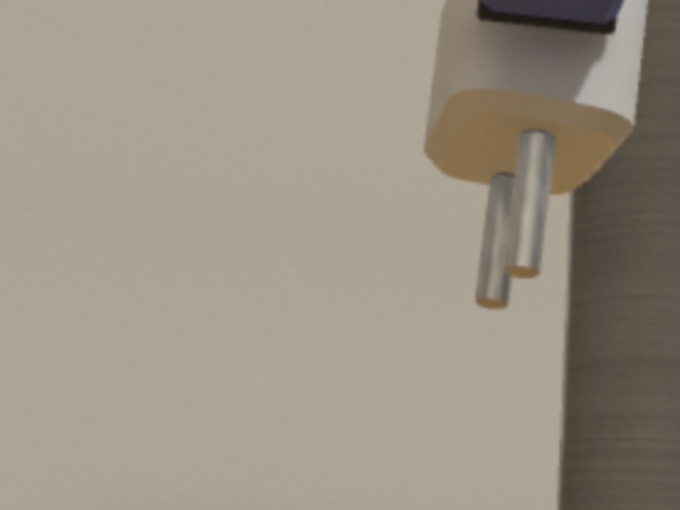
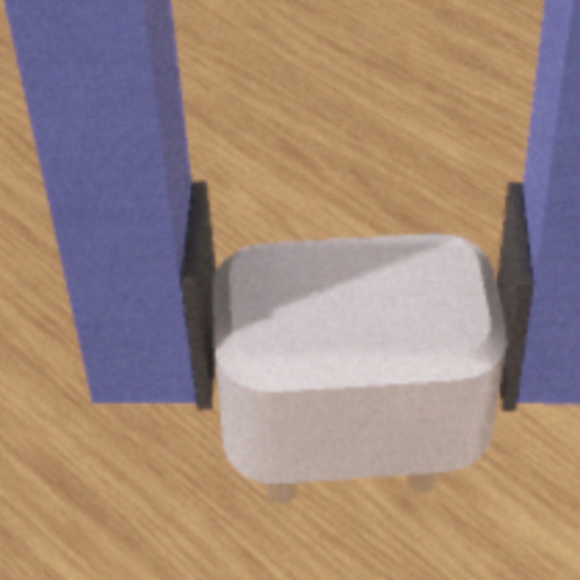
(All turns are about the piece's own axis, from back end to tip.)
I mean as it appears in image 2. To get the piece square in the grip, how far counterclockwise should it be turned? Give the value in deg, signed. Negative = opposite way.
-6
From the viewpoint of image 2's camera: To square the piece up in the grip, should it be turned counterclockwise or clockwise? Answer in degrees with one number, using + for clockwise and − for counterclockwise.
6
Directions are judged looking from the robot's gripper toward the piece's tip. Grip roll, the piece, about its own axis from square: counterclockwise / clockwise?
Counterclockwise
